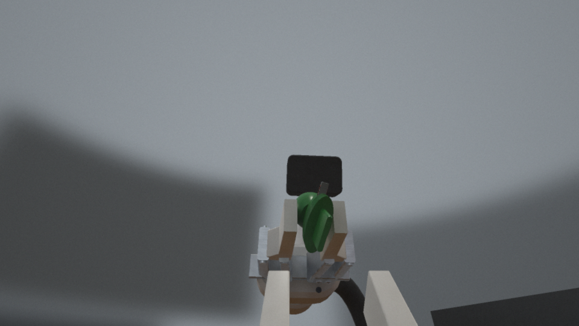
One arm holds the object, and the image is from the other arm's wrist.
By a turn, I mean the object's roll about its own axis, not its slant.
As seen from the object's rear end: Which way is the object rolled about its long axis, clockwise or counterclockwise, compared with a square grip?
Counterclockwise
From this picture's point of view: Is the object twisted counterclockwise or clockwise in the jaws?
Clockwise
